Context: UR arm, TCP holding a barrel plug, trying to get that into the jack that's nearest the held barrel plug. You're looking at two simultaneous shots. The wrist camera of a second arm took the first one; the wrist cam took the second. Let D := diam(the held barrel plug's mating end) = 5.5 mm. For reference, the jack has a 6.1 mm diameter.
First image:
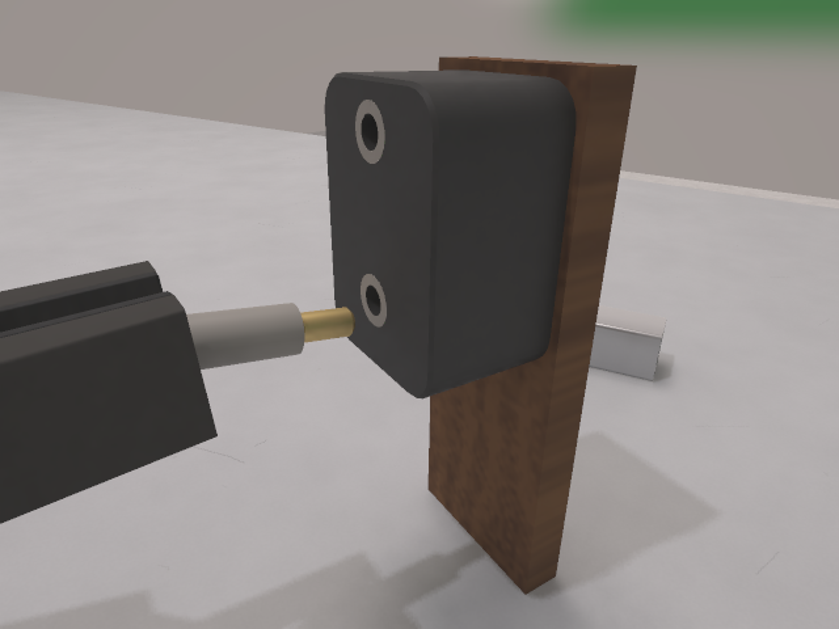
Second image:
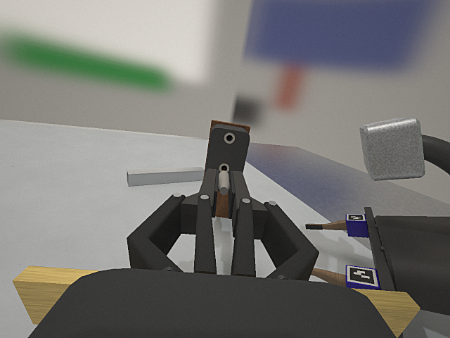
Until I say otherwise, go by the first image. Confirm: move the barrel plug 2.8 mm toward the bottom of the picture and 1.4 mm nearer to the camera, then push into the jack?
Not yet. That move goes the wrong way. Tilt the barrel plug's rear end 5.9 deg toward the bottom of the picture and 2.2 deg further from the camera, pivoting on its tip. Move the barrel plug 2.8 mm toward the top of the picture and 1.4 mm nearer to the camera. Then guide it straight in.
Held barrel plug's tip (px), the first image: (350, 321)
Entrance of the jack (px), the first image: (373, 300)
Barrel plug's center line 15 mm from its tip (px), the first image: (272, 331)
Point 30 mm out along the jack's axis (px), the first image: (212, 338)
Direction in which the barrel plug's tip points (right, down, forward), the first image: [0.84, -0.11, 0.52]
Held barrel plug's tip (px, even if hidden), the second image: (223, 173)
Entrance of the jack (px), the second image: (224, 168)
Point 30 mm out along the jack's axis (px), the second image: (224, 179)
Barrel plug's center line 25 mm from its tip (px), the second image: (223, 180)
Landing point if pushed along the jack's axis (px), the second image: (223, 171)
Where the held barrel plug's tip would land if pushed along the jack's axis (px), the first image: (373, 315)
